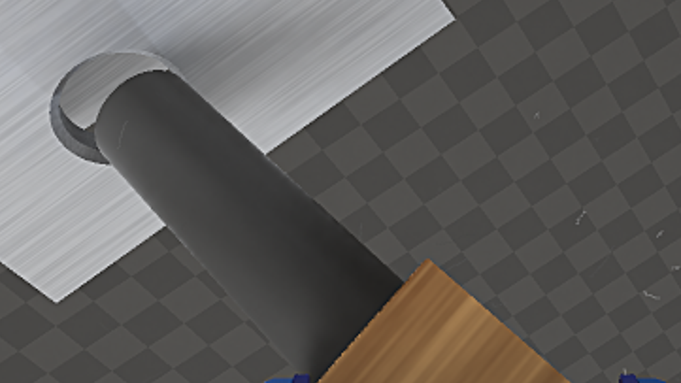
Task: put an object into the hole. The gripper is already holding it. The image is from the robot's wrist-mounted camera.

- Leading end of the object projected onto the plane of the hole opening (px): (141, 102)
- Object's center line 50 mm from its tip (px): (394, 370)
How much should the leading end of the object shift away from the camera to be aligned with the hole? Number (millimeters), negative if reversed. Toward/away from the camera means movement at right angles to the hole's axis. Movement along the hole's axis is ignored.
0
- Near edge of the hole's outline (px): (112, 59)
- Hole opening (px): (122, 108)
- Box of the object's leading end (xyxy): [94, 70, 192, 165]
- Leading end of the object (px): (144, 118)
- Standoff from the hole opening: 3 mm
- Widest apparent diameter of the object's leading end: 110 px
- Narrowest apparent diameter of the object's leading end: 80 px
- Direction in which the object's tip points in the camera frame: [-0.61, -0.41, 0.68]
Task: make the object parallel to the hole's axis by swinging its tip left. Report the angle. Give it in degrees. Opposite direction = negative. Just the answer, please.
-21
